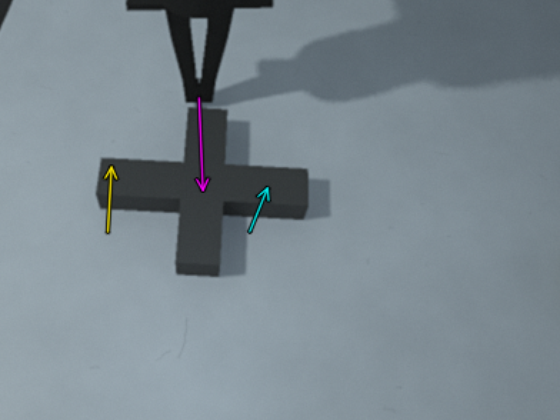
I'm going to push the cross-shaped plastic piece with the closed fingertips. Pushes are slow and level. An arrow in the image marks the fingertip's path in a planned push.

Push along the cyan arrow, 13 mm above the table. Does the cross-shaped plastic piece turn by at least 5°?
Yes.
